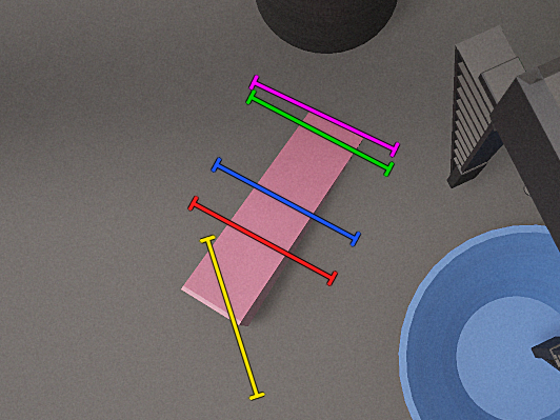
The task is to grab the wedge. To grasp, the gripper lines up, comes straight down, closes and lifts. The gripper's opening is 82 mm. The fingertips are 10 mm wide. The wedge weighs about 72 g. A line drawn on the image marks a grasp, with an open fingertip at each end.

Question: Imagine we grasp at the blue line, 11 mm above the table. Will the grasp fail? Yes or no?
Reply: No
